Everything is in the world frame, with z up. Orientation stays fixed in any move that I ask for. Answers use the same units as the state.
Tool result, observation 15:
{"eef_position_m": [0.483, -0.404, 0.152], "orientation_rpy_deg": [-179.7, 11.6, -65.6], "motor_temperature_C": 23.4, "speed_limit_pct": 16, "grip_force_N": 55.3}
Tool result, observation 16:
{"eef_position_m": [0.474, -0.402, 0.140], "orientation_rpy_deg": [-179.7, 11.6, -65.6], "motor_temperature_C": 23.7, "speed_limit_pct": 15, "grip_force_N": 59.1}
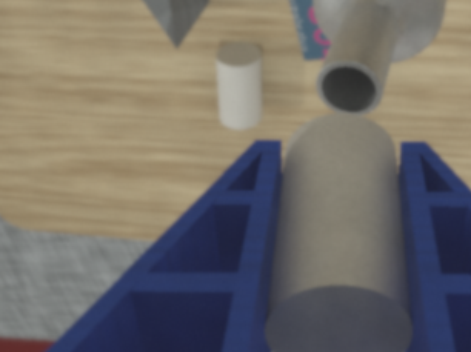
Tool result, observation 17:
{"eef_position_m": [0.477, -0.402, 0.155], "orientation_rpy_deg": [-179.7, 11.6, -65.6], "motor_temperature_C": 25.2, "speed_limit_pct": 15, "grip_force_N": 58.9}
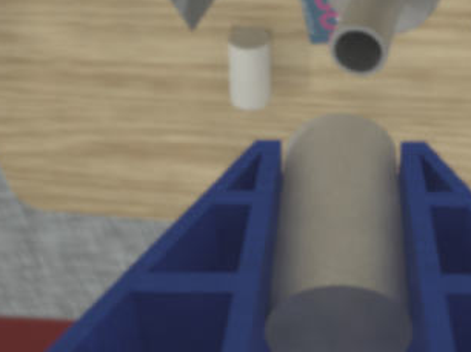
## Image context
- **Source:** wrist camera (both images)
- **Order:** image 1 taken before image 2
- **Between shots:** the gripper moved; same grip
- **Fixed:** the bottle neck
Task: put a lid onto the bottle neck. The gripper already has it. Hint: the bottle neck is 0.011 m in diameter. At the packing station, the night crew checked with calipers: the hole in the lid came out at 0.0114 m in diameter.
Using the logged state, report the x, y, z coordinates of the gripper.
[0.477, -0.402, 0.155]

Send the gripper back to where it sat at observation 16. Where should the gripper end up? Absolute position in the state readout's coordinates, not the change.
[0.474, -0.402, 0.140]
